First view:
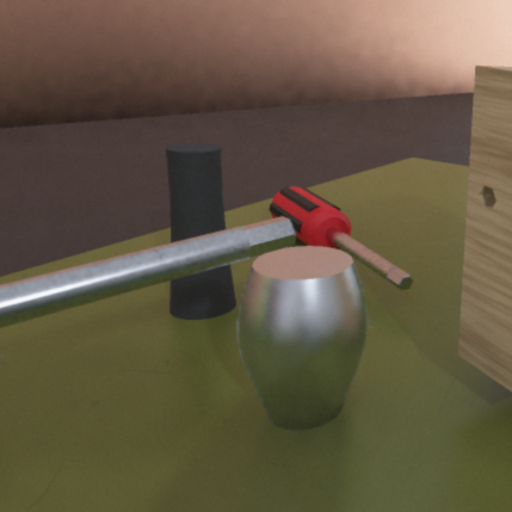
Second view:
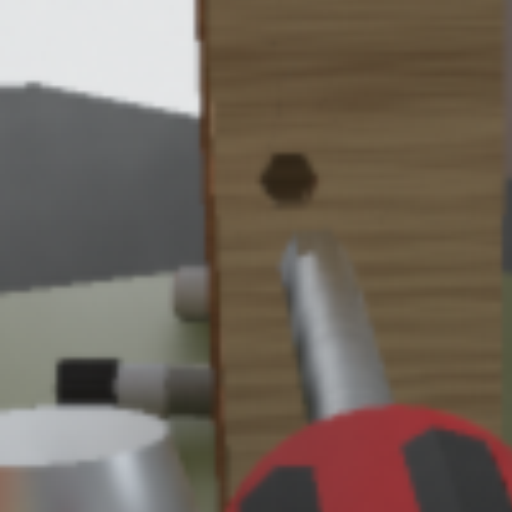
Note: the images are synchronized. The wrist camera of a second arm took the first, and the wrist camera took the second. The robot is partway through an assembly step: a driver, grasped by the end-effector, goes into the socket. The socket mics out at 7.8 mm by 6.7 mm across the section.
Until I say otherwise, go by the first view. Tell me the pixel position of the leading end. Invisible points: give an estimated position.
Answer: (290, 230)
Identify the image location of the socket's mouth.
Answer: (487, 198)
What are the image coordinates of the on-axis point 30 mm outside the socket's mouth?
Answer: (397, 211)
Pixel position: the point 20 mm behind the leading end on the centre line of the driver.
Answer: (193, 255)
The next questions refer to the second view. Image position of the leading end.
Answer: (314, 260)
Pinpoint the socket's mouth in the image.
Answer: (289, 181)
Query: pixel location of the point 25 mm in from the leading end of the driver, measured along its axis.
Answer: (332, 337)
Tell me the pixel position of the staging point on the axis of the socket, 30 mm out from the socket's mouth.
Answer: (301, 214)
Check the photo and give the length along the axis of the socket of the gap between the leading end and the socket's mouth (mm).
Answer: 57.5
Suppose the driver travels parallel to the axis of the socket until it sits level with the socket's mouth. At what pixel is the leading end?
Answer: (288, 187)
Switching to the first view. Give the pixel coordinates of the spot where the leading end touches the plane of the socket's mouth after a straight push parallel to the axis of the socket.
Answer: (487, 200)
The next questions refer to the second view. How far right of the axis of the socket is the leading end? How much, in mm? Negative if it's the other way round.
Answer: -0.1
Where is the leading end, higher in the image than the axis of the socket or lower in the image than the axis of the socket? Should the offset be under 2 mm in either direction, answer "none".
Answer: none
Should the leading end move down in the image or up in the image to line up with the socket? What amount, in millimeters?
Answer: 0.8 mm up
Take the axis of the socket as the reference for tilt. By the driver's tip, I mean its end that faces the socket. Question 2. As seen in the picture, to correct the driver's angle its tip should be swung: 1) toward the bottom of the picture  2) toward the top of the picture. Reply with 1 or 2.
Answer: 1
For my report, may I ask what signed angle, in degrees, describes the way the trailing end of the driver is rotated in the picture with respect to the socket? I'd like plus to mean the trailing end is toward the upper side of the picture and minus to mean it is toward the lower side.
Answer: -7°
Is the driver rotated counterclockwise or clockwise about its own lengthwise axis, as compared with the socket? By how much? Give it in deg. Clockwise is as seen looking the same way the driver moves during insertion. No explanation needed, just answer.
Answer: 5° counterclockwise
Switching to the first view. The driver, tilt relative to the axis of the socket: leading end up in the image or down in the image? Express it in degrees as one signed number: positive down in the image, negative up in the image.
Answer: -6
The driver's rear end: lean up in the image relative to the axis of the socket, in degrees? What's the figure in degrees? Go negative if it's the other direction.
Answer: -6
